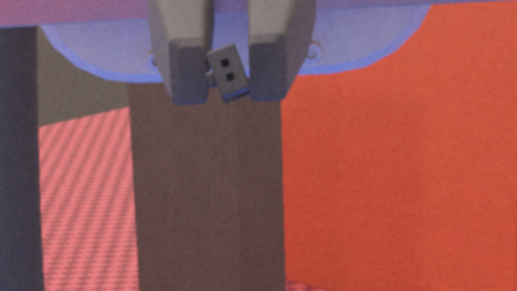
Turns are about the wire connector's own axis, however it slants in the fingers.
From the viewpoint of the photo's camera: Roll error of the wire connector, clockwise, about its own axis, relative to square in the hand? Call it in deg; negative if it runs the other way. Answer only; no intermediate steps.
-19

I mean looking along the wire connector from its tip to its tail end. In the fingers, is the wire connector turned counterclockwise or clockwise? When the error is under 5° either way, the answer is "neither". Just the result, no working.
counterclockwise

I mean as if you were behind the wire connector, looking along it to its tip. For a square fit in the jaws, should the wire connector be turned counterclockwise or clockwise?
counterclockwise
